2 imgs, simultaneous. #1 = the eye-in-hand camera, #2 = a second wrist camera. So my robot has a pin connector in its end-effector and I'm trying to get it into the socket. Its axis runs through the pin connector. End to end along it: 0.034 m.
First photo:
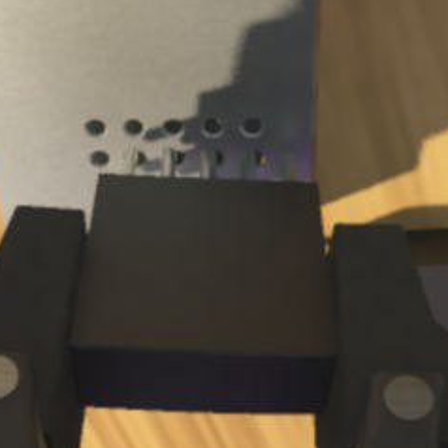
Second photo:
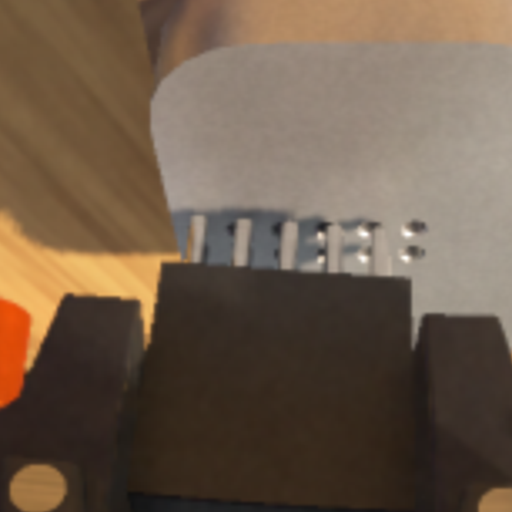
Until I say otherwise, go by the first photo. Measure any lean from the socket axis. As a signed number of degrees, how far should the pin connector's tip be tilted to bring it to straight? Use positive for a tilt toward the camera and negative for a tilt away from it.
-2°
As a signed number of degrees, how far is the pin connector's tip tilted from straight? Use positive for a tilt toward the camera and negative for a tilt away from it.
+2°
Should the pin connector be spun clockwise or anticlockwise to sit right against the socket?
anticlockwise
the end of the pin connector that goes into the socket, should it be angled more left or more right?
right
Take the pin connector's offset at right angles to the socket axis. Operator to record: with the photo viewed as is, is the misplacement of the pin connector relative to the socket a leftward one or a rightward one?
Rightward
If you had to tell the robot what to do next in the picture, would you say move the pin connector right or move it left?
I'd say move it left.
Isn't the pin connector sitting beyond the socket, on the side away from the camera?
Yes
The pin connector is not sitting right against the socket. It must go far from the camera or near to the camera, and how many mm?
Near to the camera, by 2.3 mm.
